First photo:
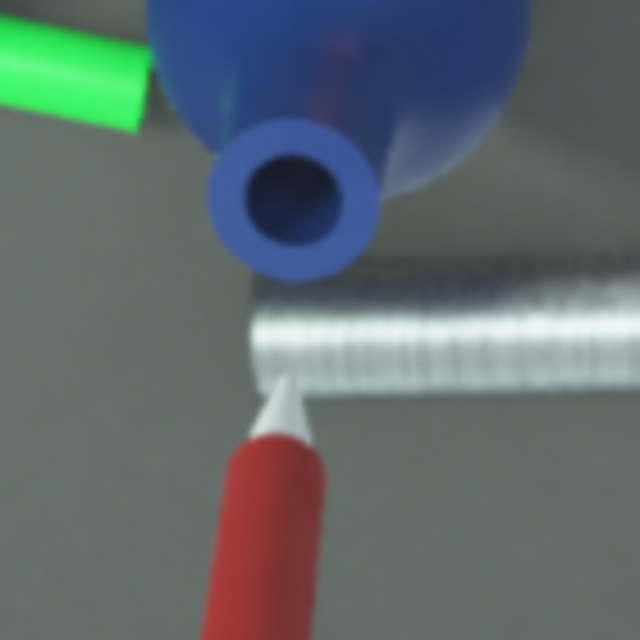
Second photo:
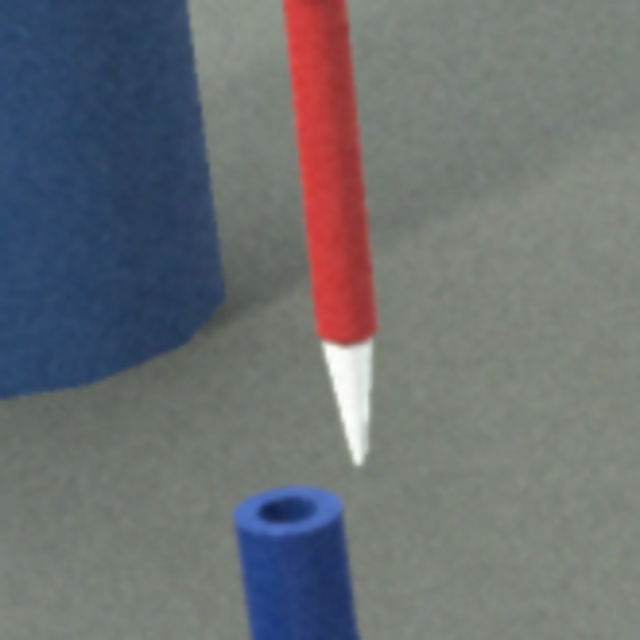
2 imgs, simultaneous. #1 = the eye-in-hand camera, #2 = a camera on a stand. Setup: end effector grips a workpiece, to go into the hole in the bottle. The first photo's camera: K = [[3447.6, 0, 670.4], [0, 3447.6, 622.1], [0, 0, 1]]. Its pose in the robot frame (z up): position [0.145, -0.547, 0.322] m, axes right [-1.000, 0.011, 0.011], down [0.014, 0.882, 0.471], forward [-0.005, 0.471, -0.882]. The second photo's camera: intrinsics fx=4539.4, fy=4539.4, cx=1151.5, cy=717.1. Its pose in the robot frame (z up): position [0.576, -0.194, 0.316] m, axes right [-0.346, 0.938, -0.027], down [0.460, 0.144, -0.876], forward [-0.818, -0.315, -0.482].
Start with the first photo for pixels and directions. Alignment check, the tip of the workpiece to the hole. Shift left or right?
Left
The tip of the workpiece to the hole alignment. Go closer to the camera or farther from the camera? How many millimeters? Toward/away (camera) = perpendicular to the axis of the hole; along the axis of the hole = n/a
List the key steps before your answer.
The first photo: tip at [288, 380], hole at [293, 200]
The second photo: tip at [360, 461], hole at [287, 510]
Let g be the gap along the axis, d the offset away from the first photo's camera, and s the offset to the right in the first photo
s ≈ 2.5 mm
In the first photo it looks 12.5 mm out along the axis: 0.37 g + 0.93 d - 0.01 s = 12.5
In the second photo it looks 4.6 mm out along the axis: 0.9 g - 0.32 d + 0.29 s = 4.6
Solving: g = 8.0 mm, d = 10.3 mm
Answer: Closer, 10.3 mm
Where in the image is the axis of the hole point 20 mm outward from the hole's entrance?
[267, 308]
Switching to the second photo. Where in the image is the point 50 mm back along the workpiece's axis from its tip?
[318, 40]
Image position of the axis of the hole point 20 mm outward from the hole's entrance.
[266, 352]
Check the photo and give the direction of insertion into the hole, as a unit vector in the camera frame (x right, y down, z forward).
[0.03, 0.88, 0.48]
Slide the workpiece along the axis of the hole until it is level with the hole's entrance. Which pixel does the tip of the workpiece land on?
[367, 523]
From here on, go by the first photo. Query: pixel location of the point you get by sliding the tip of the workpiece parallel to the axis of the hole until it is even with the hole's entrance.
[298, 336]
